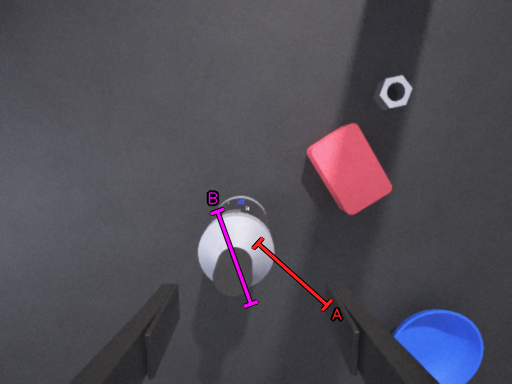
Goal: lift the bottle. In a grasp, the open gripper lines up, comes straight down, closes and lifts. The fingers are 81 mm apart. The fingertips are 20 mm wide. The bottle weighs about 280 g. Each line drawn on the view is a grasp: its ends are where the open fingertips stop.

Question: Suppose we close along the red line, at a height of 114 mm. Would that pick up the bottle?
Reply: No.
